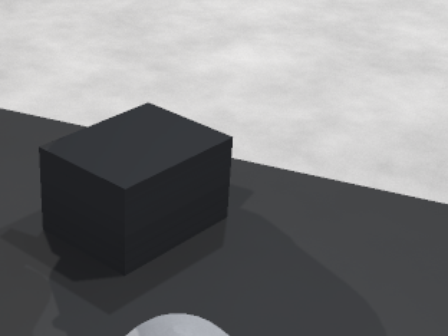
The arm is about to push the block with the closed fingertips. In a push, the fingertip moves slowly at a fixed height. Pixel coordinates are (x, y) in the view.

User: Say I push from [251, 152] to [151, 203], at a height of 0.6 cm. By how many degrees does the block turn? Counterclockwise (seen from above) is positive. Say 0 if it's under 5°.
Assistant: 0
